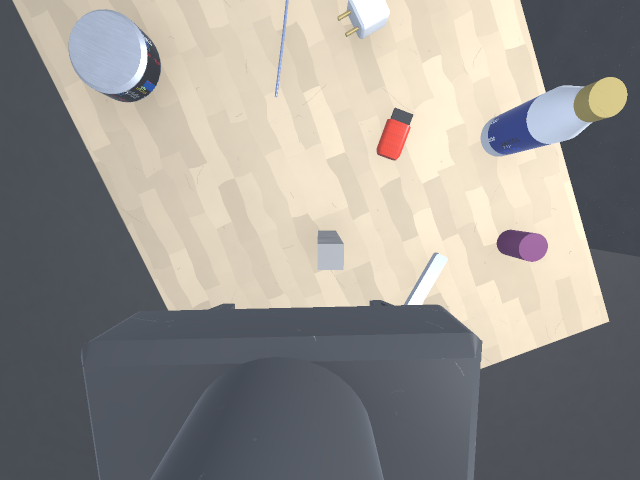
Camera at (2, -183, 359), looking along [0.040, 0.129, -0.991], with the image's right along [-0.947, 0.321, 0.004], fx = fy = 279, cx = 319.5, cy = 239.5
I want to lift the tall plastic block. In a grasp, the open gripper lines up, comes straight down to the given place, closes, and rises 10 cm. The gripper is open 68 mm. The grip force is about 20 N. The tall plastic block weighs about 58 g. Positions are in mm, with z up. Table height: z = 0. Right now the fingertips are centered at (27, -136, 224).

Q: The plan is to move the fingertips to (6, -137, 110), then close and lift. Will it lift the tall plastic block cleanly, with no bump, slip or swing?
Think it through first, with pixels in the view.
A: Open fingertips: (293, 252) and (368, 250)
Their height above the table: 110 mm
Way in: clear.
The fingers overlap it by 9 mm from their tips.
Width at the pads: 22 mm
Once gripped, the pads press on it head-on.
Weight: about 58 g
Center of mass: (328, 246), 3 mm horizontally from the middle of where it's gripped
The pads can hold that.
Answer: Yes

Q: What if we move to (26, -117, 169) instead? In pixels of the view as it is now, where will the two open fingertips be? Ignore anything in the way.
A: (269, 302) and (364, 299)

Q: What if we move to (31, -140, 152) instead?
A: (255, 268) and (345, 266)
